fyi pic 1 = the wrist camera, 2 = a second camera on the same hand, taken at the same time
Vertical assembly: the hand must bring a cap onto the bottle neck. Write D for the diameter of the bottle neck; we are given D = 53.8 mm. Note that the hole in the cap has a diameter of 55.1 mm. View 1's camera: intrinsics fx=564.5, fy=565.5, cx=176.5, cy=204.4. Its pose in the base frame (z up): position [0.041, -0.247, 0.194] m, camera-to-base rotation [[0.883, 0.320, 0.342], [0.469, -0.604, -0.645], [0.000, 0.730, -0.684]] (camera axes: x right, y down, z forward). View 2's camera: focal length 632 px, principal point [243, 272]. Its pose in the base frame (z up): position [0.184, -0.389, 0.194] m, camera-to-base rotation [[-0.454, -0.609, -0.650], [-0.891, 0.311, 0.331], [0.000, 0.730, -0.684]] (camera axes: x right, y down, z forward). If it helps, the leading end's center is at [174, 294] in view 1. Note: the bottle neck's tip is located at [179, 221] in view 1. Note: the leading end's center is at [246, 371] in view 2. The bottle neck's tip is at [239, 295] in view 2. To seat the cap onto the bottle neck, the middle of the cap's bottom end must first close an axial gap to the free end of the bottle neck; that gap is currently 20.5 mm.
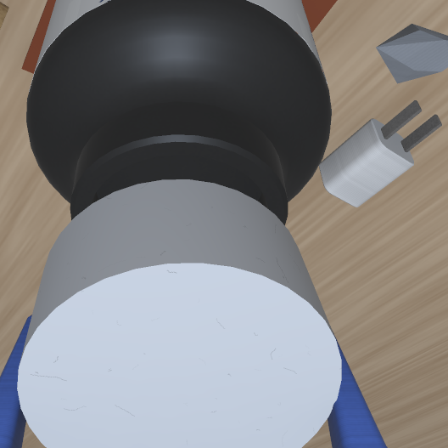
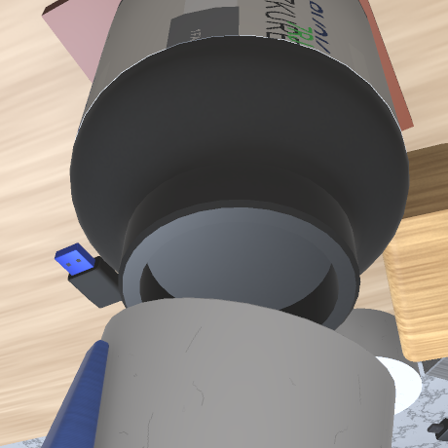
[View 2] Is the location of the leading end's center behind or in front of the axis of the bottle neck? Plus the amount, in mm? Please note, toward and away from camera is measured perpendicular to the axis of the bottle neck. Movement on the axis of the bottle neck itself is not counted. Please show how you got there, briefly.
View 2: leading end at [246, 371], bottle neck at [239, 295]
View 1: leading end at [174, 294], bottle neck at [179, 221]
Let g be the gap along the axis, d the offset away from view 2's camera, and s the offset to the right in view 2
s ≈ 1.6 mm
In view 2 it looks 15.3 mm out along the axis: 0.75 g + 0.66 d = 15.3
In view 1 it looks 16.2 mm out along the axis: 0.75 g - 0.54 d + 0.38 s = 16.2
Solving: g = 20.6 mm, d = -0.2 mm
Final answer: in front, 0.2 mm
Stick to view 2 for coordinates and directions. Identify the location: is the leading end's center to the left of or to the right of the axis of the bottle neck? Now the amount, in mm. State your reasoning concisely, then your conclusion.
Leading end at [246, 371], bottle neck at [239, 295]
Gap along the axis ≈ 20.5 mm
Pushed straight on, it lands at [246, 294]
Its miss has a component of 7.1 px to the right
Scale that way ≈ 4.5 px/mm
Offset = 7.1 / 4.5 = 1.6 mm
Final answer: right, 1.6 mm
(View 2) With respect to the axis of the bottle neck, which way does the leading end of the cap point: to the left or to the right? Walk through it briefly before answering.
Leading end at [246, 371]
10 mm back along its center line: [236, 419]
If it were straight, that would be at [246, 416]
The difference has a component of 10.6 px to the left
At about 5.25 px/mm, that's 10.6 / 5.25 = 2.0 mm
Its tail end leans asin(2.0 / 10) = 12° that way, so its leading end points to the right
Final answer: right
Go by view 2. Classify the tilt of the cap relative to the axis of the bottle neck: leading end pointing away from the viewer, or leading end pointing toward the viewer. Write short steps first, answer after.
If it were straight, the cap would be seen about 56° from end-on
It's seen about 68° from end-on
Its tail end leans 68 - 56 = 12° away from the viewer, so its leading end points toward the viewer
Final answer: toward
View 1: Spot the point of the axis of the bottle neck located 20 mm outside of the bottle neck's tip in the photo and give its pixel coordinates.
[179, 289]
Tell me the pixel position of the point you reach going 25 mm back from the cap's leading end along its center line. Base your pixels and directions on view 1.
[180, 380]
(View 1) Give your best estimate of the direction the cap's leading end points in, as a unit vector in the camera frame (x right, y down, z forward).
[-0.05, -0.50, 0.86]
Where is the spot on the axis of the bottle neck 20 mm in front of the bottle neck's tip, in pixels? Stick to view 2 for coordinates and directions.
[238, 370]
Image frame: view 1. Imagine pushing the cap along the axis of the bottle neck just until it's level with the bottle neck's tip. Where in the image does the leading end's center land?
[174, 224]
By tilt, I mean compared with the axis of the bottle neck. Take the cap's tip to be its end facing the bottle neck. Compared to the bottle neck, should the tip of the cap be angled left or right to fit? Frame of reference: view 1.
Right.
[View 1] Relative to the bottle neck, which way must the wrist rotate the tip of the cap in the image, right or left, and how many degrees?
Right, 3 degrees
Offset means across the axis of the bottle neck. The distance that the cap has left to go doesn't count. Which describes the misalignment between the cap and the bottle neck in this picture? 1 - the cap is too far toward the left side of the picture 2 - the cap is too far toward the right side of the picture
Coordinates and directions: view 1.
1
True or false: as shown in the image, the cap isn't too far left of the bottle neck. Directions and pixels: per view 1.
False
